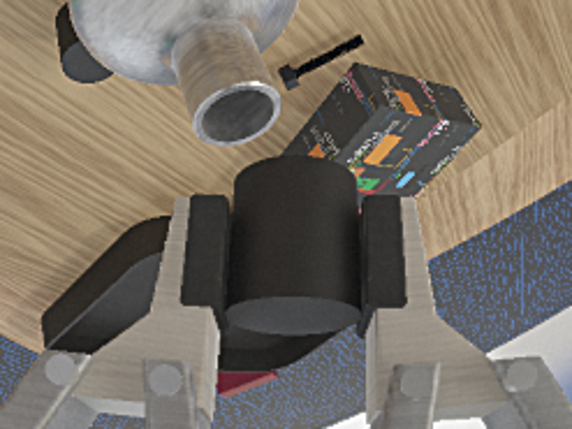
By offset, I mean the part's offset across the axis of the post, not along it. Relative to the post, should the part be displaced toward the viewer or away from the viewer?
Toward the viewer
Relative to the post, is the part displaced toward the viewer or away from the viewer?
Away from the viewer
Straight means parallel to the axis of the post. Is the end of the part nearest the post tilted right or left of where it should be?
right
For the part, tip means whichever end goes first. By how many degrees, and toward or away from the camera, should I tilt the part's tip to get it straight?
2.9 degrees, away from the camera.
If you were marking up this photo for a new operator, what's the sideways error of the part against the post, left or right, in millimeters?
Right, 4.8 mm
